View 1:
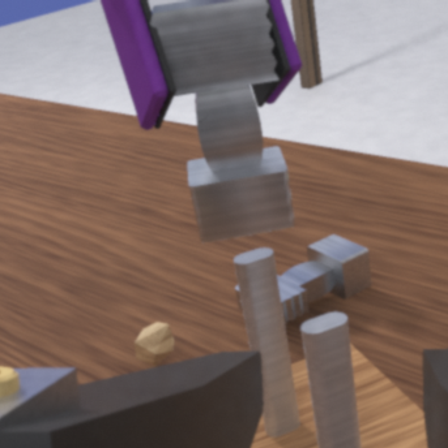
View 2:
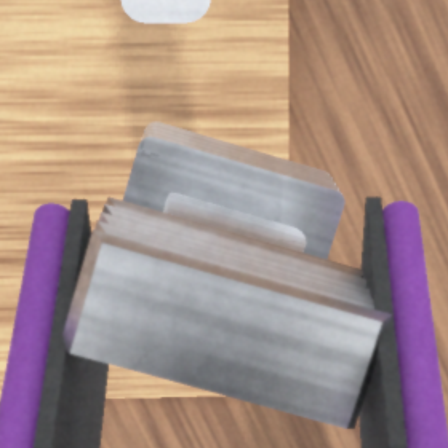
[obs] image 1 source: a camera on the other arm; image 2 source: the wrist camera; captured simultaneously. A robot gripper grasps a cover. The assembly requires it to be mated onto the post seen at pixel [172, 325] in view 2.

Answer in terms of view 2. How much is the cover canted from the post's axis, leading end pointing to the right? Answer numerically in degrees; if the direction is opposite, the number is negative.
0
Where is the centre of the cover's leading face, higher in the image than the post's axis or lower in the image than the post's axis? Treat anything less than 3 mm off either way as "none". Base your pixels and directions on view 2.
Higher
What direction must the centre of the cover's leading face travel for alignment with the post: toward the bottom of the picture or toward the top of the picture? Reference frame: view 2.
Down
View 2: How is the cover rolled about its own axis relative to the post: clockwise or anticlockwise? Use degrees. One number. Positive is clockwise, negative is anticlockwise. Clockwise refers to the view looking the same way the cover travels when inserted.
+17
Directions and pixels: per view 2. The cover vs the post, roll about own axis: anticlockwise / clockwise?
Clockwise
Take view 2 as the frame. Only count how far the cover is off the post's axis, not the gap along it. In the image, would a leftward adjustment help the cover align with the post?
Yes
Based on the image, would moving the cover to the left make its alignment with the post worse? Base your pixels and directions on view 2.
No
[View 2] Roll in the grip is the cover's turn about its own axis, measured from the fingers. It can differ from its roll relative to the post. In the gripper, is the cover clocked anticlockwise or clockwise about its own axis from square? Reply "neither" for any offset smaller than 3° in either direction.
Clockwise
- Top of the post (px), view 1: (253, 255)
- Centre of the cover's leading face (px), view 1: (245, 221)
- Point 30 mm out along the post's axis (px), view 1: (235, 149)
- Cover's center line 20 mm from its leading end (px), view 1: (231, 140)
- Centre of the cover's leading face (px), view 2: (220, 217)
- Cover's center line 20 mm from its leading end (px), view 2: (222, 255)
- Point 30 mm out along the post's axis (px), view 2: (164, 399)
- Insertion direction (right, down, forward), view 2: [-0.06, -0.18, 0.98]
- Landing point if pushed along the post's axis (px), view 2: (219, 190)
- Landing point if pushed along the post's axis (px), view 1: (257, 288)
